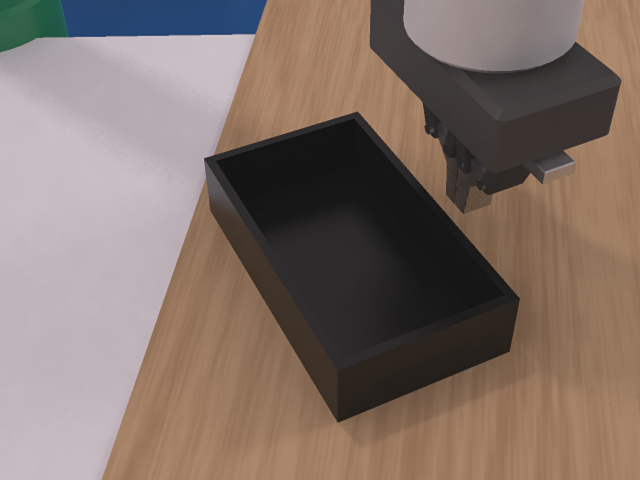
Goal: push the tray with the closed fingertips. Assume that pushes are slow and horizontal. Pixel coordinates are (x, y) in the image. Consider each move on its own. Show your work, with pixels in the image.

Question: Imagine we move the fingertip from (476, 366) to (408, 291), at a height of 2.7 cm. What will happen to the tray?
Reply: Center of mass: (348, 258)
Looking along the push, its line passes 0.2 cm right of the center of mass.
That leaves almost no lever to turn it.
Answer: It slides along with almost no turn.

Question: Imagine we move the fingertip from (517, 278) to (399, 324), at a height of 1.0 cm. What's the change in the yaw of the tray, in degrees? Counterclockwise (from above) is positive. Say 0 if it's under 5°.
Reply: Center of mass: (348, 258)
Looking along the push, its line passes 4.1 cm left of the center of mass.
Pushing on the left turns it clockwise.
Answer: -26
